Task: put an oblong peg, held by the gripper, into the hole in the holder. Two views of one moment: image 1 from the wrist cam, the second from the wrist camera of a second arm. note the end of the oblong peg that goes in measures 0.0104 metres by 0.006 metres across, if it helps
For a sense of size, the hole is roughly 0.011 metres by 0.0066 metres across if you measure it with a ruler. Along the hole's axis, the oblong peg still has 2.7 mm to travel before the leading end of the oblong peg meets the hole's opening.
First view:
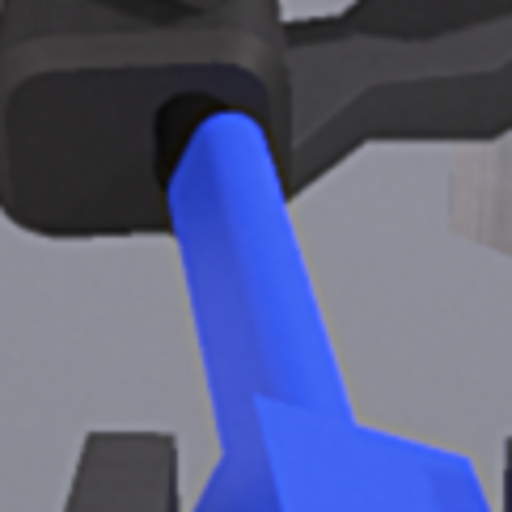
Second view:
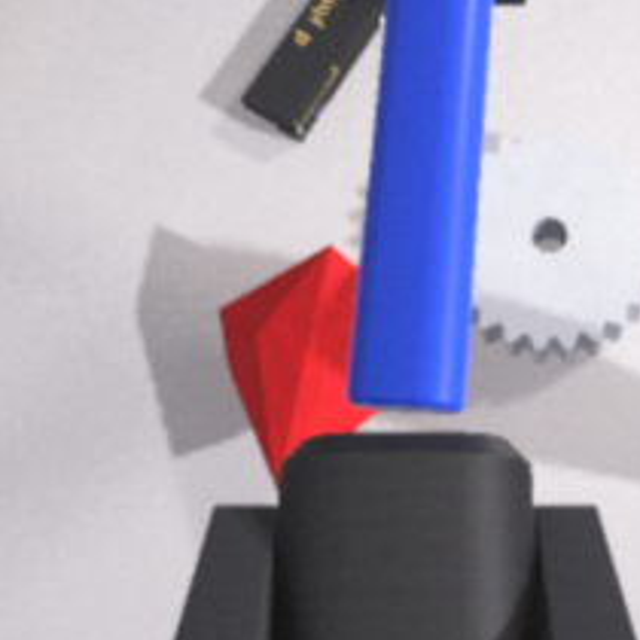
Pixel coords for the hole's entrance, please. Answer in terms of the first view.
(193, 148)
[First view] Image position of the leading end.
(215, 166)
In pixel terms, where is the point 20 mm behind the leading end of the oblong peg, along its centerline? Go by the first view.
(252, 305)
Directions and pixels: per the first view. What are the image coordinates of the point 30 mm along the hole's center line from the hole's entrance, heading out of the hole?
(201, 402)
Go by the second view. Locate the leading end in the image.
(403, 409)
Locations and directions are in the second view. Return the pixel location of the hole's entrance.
(404, 446)
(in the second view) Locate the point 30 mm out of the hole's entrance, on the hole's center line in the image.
(404, 116)
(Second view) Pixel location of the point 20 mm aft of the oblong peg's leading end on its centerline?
(424, 175)
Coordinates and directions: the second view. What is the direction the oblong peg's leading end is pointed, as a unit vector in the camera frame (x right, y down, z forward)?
[-0.09, 0.93, -0.35]
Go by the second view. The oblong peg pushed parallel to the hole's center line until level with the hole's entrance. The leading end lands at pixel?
(403, 442)
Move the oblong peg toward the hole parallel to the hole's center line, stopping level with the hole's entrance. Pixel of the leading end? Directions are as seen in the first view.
(214, 147)
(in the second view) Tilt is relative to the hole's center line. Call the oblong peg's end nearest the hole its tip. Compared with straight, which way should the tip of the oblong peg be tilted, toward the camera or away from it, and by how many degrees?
Toward the camera, 6°
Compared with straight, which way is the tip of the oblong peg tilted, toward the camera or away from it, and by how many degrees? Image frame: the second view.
Away from the camera, 6°
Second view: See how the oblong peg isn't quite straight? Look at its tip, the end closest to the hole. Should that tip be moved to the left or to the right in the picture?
Right
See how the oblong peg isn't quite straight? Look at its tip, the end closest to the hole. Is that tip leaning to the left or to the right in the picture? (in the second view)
Left
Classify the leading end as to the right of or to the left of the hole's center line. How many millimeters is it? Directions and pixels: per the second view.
0.0 mm
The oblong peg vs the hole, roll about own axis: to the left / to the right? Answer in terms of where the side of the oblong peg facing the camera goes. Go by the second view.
left
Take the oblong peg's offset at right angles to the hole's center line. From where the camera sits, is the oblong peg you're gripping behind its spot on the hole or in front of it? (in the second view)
In front
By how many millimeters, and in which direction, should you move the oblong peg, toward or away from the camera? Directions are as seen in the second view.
1.8 mm away from the camera
